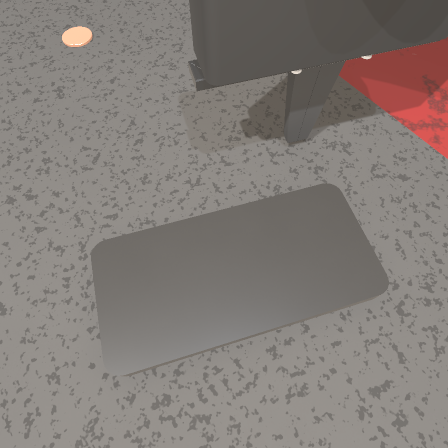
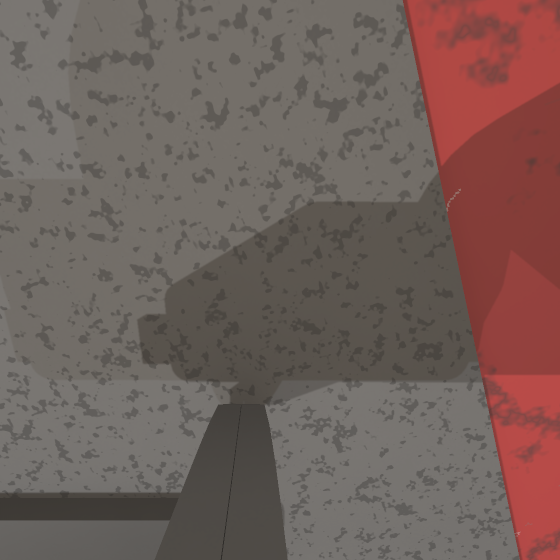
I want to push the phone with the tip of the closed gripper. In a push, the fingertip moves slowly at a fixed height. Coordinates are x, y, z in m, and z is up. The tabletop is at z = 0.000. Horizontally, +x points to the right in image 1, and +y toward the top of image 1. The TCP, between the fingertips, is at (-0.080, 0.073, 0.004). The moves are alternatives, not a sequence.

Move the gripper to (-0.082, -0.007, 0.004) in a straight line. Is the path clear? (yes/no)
no

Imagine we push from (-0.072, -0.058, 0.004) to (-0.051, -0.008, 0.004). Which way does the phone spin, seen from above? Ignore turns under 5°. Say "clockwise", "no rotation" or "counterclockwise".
counterclockwise

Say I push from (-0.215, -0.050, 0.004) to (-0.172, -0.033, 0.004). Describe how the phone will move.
It slides along with almost no turn.

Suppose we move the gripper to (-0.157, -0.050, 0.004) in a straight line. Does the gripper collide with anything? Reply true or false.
true

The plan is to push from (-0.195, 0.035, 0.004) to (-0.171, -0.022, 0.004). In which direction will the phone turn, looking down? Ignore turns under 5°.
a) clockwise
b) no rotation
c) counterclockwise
c

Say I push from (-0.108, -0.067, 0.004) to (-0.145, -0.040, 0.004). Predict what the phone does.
It slides, and turns clockwise by about 15° (seen from above).

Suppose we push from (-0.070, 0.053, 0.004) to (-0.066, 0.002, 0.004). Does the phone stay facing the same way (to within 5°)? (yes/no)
no

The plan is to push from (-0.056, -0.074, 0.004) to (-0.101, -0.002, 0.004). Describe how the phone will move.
It slides, and turns counterclockwise by about 20° (seen from above).

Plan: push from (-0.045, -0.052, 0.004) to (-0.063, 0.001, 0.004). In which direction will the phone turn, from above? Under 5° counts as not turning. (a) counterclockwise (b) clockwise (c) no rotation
a

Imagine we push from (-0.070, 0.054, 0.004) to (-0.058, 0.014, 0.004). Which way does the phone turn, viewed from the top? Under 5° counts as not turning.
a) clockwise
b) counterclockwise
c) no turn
a

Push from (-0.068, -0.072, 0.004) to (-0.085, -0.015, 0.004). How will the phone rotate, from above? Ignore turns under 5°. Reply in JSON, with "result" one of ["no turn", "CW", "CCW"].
{"result": "CCW"}
